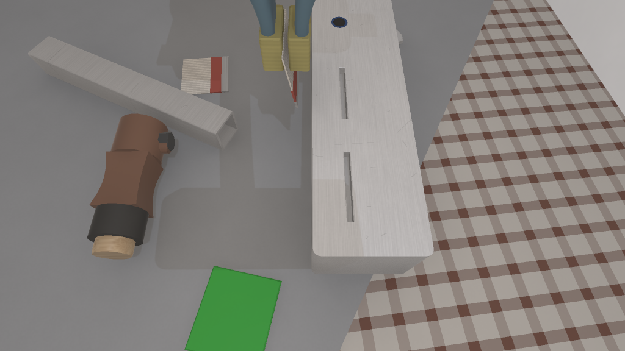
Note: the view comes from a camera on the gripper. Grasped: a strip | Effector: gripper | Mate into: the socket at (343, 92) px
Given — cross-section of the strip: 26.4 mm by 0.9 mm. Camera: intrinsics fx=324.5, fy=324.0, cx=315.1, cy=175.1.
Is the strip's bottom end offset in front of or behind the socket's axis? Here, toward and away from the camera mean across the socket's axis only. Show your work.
Bottom at [297, 83], socket at [343, 92]
Gap along the axis ≈ 0.4 mm
Pushed straight in, it lands at [297, 84]
Its miss has a component of 5.0 px away from the viewer
Scale that way ≈ 1.82 px/mm
Offset = 5.0 / 1.82 = 2.7 mm
=> behind
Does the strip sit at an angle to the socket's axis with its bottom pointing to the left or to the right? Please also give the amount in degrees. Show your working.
Bottom at [297, 83]
20 mm back along its center line: [287, 45]
If it were straight, that would be at [296, 45]
The difference has a component of 9.3 px to the left
At about 2.7 px/mm, that's 9.3 / 2.7 = 3.4 mm
Its top leans asin(3.4 / 20) = 10° that way, so its bottom points to the right
=> right, 10 degrees
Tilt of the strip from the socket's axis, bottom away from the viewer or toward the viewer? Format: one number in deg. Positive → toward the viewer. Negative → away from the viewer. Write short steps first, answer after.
Bottom at [297, 83]
20 mm back along its center line: [287, 45]
If it were straight, that would be at [296, 45]
The difference has a component of 0.1 px away from the viewer
At about 1.93 px/mm, that's 0.1 / 1.93 = 0.1 mm
Its top leans asin(0.1 / 20) = 0° that way
=> 0
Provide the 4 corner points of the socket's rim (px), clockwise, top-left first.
[339, 67], [344, 67], [347, 118], [342, 118]
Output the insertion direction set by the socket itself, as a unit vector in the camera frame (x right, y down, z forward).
[-0.03, 0.45, 0.89]
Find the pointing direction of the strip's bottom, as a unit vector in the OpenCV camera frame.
[0.15, 0.46, 0.88]
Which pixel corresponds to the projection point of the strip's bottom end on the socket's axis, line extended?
[343, 91]
